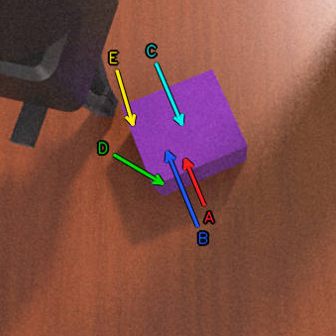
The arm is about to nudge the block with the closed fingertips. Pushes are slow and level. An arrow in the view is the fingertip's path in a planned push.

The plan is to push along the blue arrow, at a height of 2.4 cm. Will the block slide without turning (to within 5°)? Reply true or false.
false
